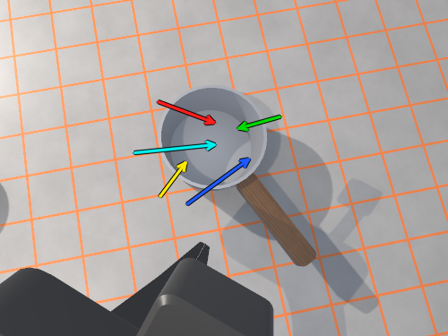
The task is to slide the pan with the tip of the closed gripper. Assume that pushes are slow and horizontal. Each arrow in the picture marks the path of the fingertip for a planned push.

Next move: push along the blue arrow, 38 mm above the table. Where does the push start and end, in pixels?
From [187, 203] to [248, 159]

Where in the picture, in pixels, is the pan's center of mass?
[215, 149]

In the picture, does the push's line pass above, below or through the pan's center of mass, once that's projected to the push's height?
Below it

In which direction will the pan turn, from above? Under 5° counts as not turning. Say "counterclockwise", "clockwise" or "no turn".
counterclockwise
